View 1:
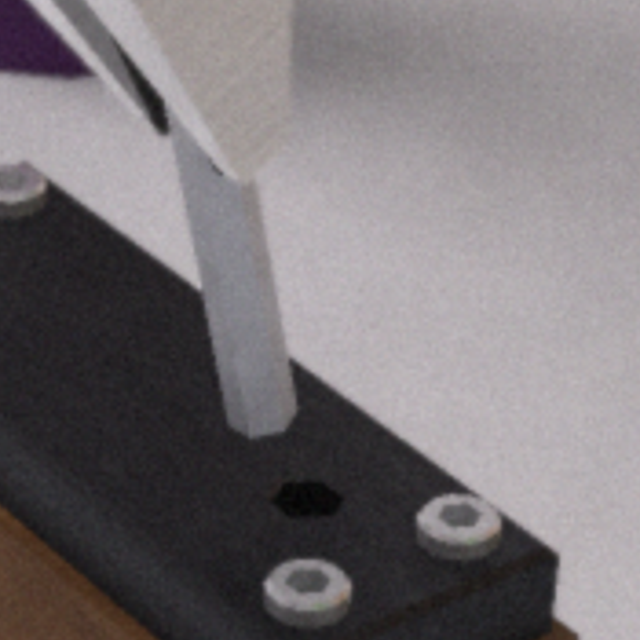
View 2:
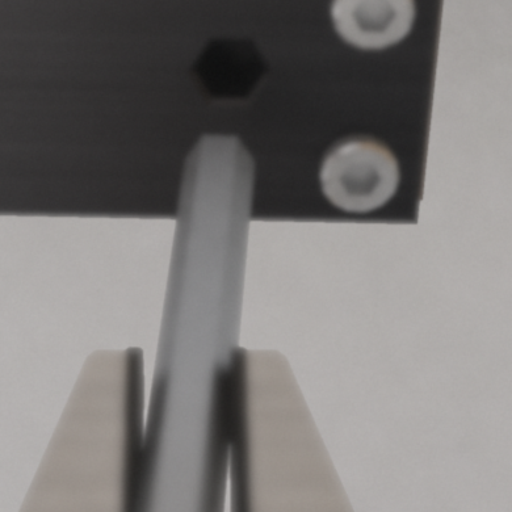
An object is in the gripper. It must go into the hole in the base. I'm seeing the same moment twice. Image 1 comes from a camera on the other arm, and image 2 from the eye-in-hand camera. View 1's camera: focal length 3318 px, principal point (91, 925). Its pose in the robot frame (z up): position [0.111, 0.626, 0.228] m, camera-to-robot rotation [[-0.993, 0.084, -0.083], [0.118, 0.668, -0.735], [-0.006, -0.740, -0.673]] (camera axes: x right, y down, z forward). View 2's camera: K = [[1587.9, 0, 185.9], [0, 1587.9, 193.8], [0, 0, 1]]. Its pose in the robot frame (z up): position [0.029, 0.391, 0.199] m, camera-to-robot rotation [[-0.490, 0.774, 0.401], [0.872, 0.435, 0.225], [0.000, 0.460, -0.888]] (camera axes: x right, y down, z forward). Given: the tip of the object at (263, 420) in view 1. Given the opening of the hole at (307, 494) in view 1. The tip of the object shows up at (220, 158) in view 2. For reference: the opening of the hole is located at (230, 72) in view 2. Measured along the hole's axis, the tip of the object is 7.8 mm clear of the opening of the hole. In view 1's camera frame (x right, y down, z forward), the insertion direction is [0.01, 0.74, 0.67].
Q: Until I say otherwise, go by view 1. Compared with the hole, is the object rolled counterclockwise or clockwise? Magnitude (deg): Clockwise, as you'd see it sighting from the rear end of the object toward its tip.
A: Counterclockwise, 1°

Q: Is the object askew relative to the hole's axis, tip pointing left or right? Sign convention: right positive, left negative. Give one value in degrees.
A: +10

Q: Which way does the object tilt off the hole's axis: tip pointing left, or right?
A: Right

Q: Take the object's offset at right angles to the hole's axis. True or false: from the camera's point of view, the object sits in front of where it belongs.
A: True

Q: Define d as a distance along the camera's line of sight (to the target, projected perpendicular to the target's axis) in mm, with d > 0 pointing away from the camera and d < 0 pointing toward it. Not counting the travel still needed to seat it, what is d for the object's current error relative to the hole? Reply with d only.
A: -1.7
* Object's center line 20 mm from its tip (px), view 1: (220, 192)
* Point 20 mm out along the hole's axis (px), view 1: (317, 267)
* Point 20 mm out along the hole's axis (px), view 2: (237, 186)
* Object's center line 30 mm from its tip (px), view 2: (187, 438)
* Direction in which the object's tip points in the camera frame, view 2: [0.09, -0.60, 0.80]
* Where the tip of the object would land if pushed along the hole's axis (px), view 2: (218, 116)
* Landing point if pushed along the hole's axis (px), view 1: (260, 506)
